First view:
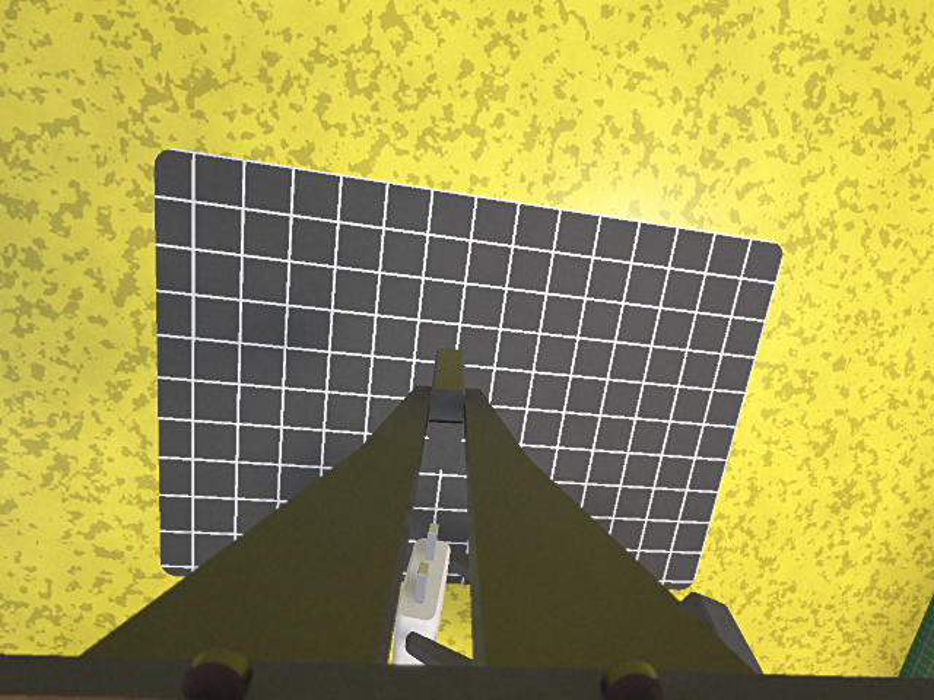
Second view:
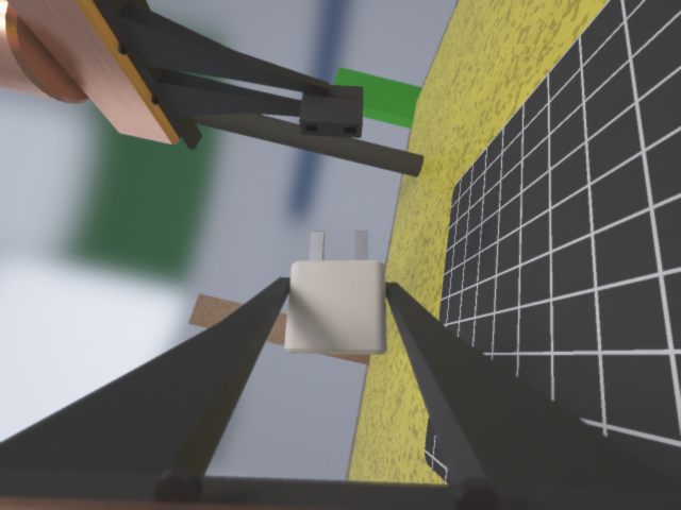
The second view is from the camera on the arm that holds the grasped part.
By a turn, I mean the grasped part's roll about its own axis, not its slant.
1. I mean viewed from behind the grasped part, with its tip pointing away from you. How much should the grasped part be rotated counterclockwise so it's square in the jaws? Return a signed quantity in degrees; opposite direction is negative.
-7
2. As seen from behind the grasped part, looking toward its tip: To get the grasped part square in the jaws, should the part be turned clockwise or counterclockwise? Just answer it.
Clockwise
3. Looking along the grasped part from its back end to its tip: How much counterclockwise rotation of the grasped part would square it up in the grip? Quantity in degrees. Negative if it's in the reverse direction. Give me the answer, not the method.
-7
